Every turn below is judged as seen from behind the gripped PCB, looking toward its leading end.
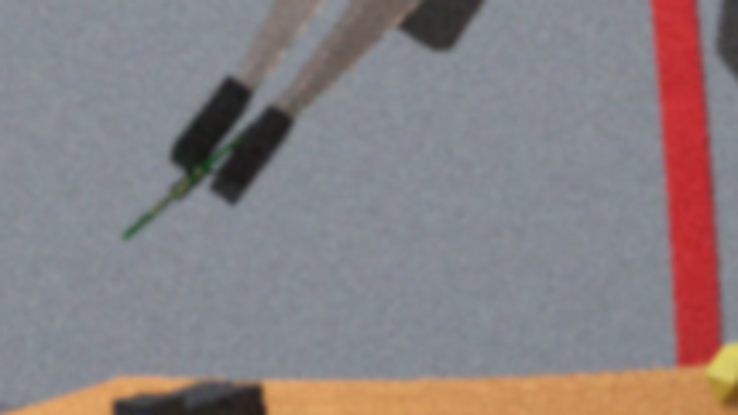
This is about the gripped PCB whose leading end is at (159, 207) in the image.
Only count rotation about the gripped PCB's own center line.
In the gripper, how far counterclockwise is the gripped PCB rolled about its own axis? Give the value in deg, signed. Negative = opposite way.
+13

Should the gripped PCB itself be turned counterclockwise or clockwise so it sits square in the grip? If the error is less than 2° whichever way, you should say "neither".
clockwise
